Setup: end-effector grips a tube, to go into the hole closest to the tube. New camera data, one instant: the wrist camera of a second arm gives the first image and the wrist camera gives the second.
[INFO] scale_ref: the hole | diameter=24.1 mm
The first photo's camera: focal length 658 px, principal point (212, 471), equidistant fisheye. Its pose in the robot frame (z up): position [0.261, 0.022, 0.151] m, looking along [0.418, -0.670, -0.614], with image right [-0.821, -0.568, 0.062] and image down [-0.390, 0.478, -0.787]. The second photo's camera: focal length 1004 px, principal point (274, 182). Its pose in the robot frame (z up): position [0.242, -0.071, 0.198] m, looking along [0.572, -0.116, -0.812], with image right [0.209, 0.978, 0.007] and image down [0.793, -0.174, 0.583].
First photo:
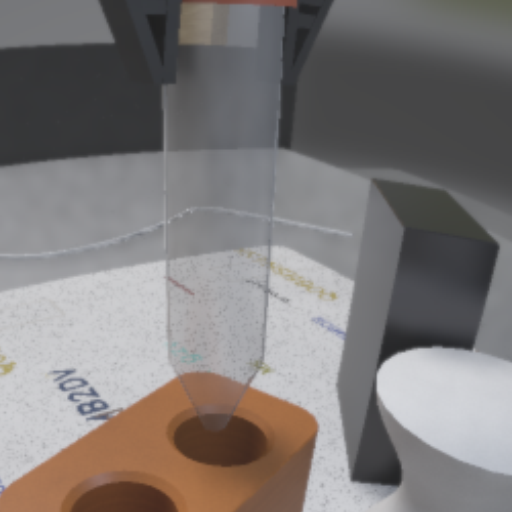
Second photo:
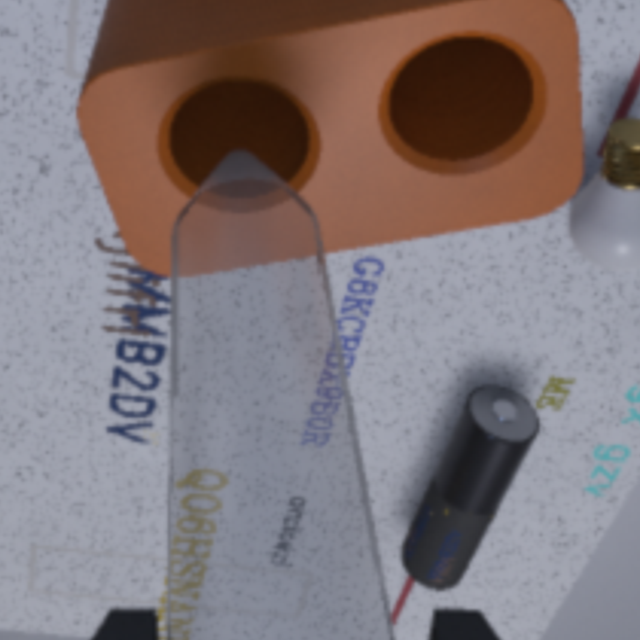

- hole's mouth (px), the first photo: (221, 433)
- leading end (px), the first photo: (214, 424)
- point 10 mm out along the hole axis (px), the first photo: (223, 399)
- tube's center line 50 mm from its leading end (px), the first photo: (218, 237)
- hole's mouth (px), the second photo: (239, 147)
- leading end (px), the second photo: (239, 164)
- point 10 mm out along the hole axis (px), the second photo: (237, 182)
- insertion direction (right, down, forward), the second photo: [-0.01, -0.58, 0.81]
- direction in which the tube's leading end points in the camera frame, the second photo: [-0.08, -0.58, 0.81]
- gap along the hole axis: 1.4 mm
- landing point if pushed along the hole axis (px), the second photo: (239, 159)
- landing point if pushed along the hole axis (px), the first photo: (214, 429)
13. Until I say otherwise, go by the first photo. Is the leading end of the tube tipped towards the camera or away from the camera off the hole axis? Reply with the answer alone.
away
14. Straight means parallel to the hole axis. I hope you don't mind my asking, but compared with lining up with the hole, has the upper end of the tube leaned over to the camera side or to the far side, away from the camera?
Camera side
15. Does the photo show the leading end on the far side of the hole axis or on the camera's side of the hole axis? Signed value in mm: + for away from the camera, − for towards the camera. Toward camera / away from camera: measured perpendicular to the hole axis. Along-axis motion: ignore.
1.6
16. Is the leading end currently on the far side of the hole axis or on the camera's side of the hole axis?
far side
